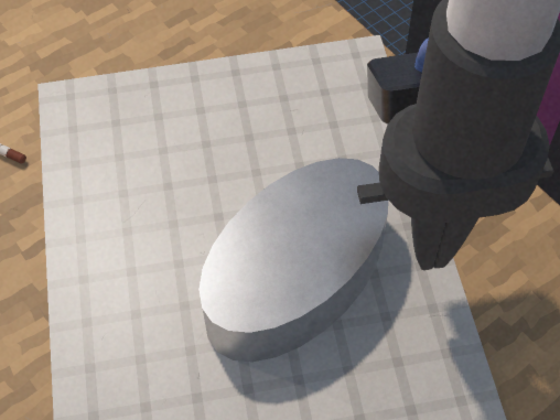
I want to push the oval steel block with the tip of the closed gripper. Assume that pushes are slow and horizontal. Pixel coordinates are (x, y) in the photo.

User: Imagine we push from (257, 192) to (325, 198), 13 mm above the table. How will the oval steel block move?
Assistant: It slides, and turns clockwise by about 15° (seen from above).

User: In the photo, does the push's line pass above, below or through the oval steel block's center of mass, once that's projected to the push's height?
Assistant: Above it

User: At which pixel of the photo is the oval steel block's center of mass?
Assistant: (296, 257)

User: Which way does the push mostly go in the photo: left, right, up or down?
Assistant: right
